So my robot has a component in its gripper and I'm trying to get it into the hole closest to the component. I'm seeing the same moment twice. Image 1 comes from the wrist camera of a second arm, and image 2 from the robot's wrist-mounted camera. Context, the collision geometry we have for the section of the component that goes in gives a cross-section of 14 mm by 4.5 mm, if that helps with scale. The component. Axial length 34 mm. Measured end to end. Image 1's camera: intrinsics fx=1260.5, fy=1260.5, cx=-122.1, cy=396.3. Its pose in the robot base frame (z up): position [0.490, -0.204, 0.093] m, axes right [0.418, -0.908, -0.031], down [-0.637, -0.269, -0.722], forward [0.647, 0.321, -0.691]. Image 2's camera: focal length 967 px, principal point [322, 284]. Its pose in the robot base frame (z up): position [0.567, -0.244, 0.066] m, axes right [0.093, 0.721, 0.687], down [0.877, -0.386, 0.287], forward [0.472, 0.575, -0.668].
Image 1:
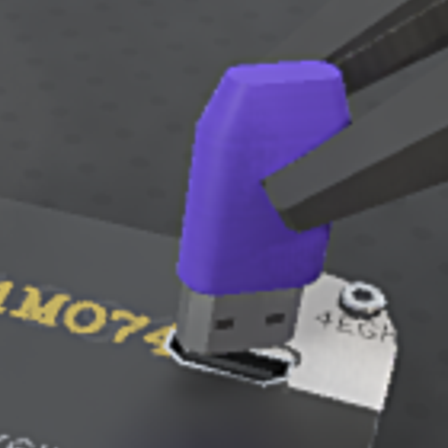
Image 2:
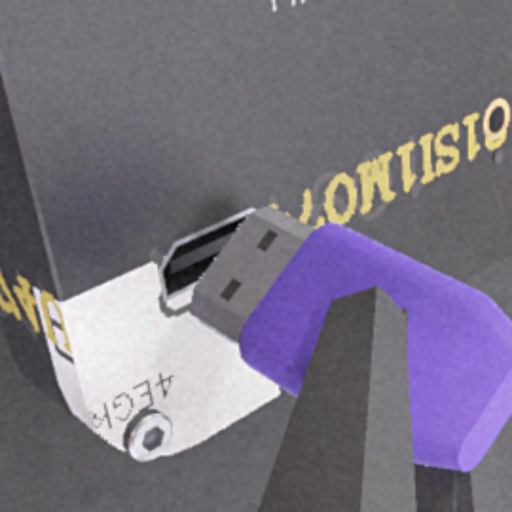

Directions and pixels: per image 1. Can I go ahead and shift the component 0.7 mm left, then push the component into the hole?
No. Swing the component's rear end 2° right and 9° towards the camera, pivoting on its leading end. Twist it 34° clockwise, as seen from its rear end. Then make that move, and guide it straight in.
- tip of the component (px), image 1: [237, 342]
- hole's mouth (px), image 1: [226, 359]
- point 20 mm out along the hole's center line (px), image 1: [255, 225]
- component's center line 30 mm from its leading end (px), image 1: [277, 104]
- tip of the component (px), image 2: [230, 259]
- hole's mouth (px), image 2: [218, 249]
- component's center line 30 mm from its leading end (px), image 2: [464, 390]
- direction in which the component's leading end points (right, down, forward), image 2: [-0.73, -0.39, 0.56]
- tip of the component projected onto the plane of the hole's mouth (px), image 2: [212, 252]
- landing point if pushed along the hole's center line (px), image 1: [232, 360]
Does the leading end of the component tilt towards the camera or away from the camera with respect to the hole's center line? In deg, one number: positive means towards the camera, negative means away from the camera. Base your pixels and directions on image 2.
8
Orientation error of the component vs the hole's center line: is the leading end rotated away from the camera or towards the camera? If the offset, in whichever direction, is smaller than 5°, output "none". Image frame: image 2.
towards
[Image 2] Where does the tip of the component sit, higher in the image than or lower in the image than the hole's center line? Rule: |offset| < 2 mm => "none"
none
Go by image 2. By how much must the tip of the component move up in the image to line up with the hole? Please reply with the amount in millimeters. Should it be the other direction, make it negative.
0.5
